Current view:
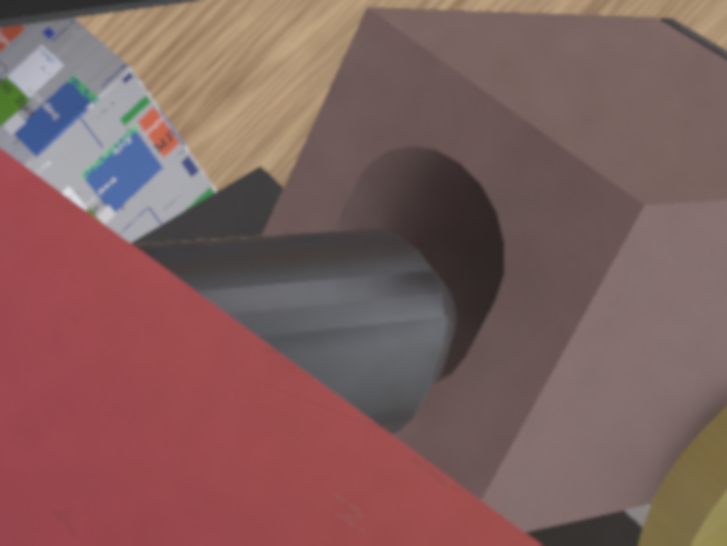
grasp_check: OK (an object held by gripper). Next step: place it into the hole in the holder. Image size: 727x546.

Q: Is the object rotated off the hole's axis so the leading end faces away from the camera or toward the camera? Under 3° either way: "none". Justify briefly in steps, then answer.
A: If it were straight, the object would be seen about 39° from end-on
It's seen about 39° from end-on
Its back end leans 39 - 39 = 0°
Answer: none

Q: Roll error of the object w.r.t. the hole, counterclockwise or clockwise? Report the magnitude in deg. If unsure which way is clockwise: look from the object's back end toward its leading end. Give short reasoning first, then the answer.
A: Across its leading end, its midline runs from (397, 381) to (431, 271)
Matched to the hole, that would run from (390, 374) to (439, 277)
So it's rolled about 10° counterclockwise
Answer: counterclockwise, 10°

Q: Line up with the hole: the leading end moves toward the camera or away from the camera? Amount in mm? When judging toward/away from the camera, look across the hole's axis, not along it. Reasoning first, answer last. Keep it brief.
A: Leading end at (414, 326), hole at (409, 265)
Gap along the axis ≈ 6.6 mm
Pushed straight in, it lands at (480, 319)
Its miss has a component of 58.6 px toward the camera
Scale that way ≈ 12.13 px/mm
Offset = 58.6 / 12.13 = 4.8 mm
Answer: away, 4.8 mm

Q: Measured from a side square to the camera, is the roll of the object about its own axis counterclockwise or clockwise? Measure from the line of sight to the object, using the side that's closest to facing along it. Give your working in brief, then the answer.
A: Across its leading end, its midline runs from (397, 381) to (431, 271)
Square to the camera, that would run from (429, 391) to (400, 264)
So it's rolled about 35° clockwise
Answer: clockwise
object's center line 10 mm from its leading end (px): (307, 339)
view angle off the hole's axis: 39°
